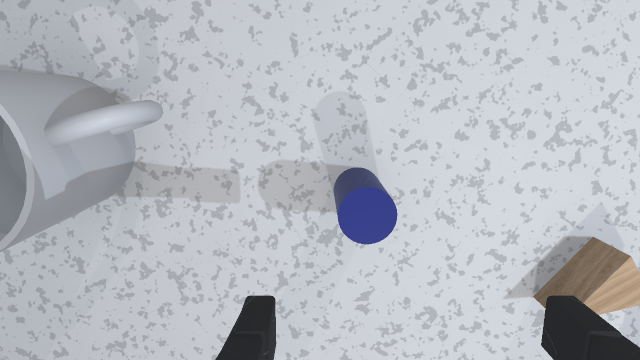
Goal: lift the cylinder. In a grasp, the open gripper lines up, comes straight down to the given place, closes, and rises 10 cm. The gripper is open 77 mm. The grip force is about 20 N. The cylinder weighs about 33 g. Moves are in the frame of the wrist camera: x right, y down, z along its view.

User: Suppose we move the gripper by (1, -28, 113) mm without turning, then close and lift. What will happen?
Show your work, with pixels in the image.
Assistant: Open fingertips: (299, 202) and (436, 202)
Their height above the table: 23 mm
Way in: clear.
The fingers overlap it by 32 mm from their tips.
Width at the pads: 28 mm
Once gripped, the pads press on it head-on.
Weight: about 33 g
Center of mass: (361, 201), 1 mm horizontally from the middle of where it's gripped
The pads can hold that.
Answer: It's held firmly, and lifts cleanly.
